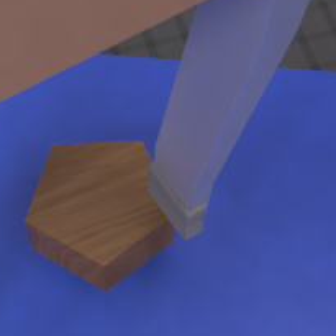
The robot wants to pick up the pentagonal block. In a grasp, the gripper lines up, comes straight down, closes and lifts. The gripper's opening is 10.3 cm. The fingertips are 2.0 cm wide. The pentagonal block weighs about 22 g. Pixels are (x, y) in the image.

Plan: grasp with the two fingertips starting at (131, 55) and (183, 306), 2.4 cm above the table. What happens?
The fingers miss it, and close on air.
